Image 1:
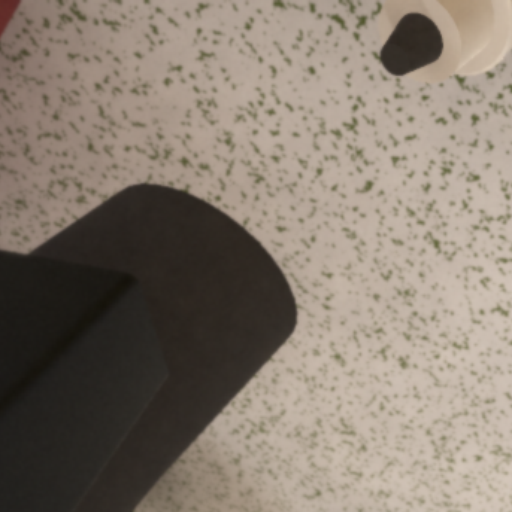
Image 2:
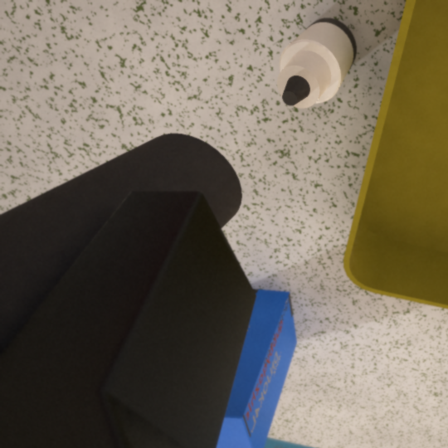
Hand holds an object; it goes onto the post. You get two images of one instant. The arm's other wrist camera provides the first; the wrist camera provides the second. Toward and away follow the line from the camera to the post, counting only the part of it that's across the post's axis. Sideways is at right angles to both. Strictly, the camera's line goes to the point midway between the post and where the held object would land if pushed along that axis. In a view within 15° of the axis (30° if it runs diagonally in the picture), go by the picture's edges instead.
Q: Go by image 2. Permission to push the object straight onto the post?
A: Not yet. Swing the object's rear end 5° right and 6° down in the image, pivoting on its leading end. Move the object 5.2 mm right. Then guide it straight on.
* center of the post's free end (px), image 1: (394, 60)
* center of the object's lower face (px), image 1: (208, 271)
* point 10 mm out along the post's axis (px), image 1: (363, 86)
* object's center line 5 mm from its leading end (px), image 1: (171, 302)
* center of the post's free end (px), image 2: (289, 98)
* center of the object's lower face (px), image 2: (193, 181)
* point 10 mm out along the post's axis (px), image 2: (278, 112)
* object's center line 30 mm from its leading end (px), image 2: (47, 287)
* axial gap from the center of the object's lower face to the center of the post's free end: 44.7 mm
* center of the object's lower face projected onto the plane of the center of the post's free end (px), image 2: (270, 97)
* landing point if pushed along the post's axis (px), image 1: (393, 97)
